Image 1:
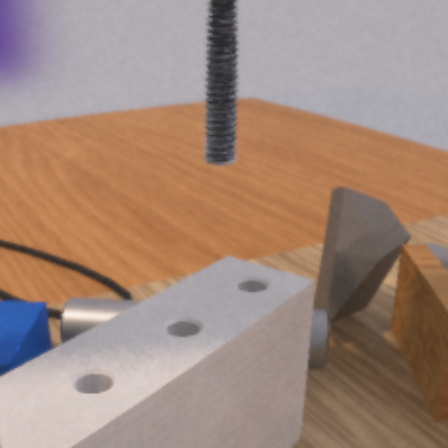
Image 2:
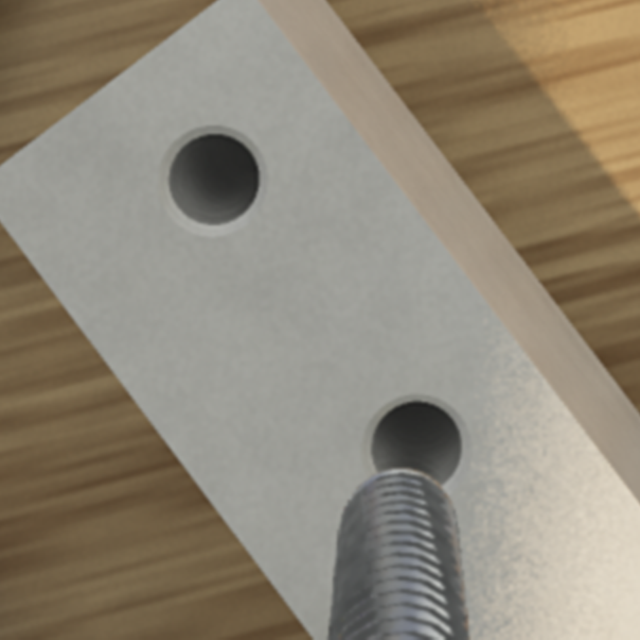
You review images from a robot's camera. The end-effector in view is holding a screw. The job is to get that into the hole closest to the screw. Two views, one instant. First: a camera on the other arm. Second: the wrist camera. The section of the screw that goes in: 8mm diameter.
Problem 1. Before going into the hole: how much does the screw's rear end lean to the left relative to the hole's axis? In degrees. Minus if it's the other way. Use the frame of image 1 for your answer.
-1.5
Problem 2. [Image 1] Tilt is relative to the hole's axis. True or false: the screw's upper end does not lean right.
false
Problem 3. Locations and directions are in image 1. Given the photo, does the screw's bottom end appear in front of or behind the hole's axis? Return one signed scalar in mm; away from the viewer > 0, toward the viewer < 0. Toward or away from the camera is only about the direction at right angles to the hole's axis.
2.9
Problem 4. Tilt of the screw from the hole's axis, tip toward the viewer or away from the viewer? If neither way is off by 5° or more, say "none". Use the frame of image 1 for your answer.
none
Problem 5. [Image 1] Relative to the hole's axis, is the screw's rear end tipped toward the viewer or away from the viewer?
toward
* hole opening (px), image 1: [183, 326]
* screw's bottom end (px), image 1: [220, 161]
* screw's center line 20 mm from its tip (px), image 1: [221, 78]
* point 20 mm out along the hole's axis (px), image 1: [181, 255]
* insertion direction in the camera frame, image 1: [0.03, 0.91, 0.41]
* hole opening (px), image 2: [416, 450]
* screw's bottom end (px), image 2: [398, 526]
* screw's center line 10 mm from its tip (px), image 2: [398, 592]
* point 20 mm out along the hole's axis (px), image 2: [411, 536]
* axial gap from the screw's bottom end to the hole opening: 43.1 mm
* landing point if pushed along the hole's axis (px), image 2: [413, 345]
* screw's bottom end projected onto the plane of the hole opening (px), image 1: [219, 321]
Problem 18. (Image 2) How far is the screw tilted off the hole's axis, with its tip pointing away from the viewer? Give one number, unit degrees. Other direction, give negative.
1.2
